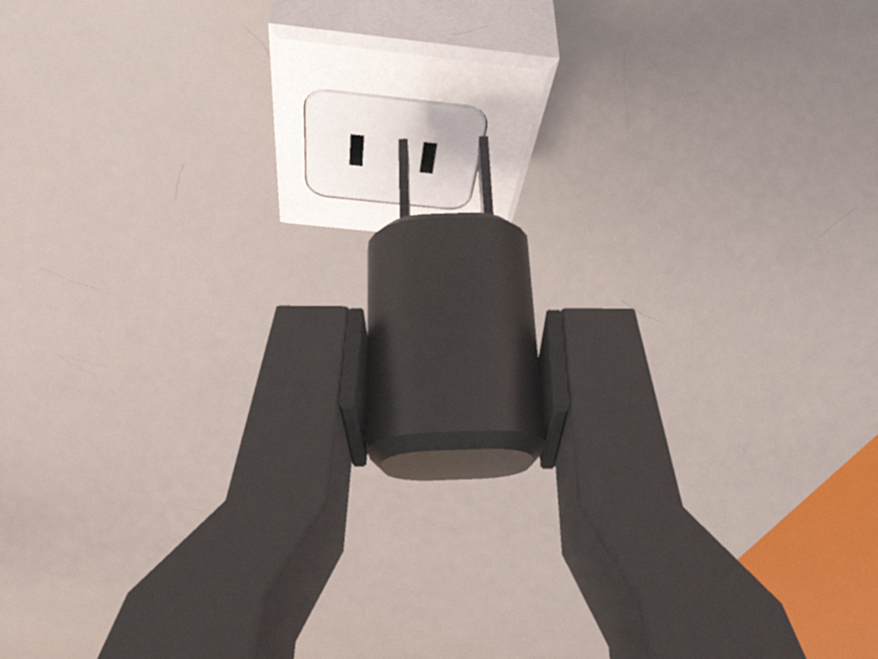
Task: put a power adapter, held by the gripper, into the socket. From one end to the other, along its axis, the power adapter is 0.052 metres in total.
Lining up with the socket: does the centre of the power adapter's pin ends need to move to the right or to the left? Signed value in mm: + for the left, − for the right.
8.5
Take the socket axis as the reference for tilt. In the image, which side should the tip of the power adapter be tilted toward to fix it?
Right
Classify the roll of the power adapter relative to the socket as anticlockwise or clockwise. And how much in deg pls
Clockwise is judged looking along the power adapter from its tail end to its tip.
8° anticlockwise
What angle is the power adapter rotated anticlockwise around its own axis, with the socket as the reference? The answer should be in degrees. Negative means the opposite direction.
8
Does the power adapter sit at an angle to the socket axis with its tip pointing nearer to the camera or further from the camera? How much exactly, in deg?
12° nearer
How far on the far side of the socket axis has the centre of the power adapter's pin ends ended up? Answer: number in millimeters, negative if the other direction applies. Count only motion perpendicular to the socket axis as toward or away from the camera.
-9.5
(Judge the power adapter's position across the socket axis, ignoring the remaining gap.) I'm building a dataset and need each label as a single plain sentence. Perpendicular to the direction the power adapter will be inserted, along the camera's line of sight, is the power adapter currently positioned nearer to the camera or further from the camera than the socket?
It is positioned nearer to the camera.
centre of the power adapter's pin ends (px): (443, 147)
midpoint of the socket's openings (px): (392, 154)
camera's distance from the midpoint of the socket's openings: 14.2 cm
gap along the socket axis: 8.2 mm
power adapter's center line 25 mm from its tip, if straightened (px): (440, 266)
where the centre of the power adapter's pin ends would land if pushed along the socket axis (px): (444, 114)
